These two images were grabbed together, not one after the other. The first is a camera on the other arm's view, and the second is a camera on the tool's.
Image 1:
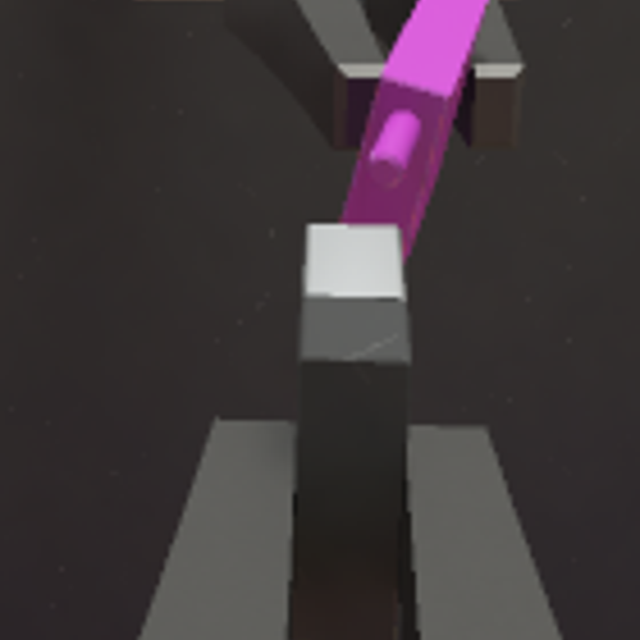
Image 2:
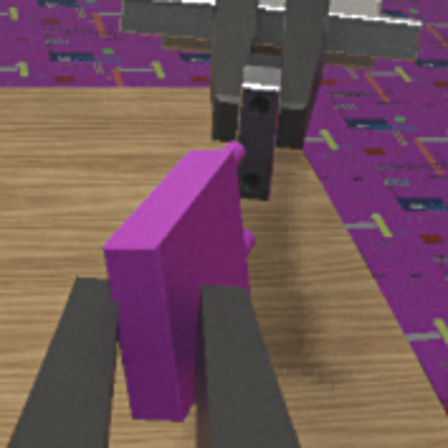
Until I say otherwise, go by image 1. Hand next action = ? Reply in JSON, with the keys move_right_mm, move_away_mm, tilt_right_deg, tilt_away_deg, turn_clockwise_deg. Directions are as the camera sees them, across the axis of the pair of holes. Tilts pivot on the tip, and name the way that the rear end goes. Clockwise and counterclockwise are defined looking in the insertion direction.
{"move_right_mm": -1.7, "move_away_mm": -0.8, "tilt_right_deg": -10, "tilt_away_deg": 0, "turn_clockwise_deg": 12}
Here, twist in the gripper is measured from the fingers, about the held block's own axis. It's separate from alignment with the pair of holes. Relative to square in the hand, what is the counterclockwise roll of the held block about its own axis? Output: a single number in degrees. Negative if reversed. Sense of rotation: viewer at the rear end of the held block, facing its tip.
12
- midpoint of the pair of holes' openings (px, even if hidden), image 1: (348, 356)
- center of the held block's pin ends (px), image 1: (362, 247)
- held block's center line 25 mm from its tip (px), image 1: (395, 170)
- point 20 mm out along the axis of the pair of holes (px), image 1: (347, 274)
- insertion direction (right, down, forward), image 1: [-0.05, 0.42, -0.91]
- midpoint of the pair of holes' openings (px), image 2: (255, 144)
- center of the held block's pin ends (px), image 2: (240, 195)
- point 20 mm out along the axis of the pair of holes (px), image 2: (251, 176)
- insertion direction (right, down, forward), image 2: [0.20, -0.37, 0.91]
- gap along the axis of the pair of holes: 29 mm
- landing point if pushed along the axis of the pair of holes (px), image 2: (248, 146)
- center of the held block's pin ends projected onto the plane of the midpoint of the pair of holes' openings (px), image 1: (365, 363)
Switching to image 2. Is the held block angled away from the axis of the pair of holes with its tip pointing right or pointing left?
right
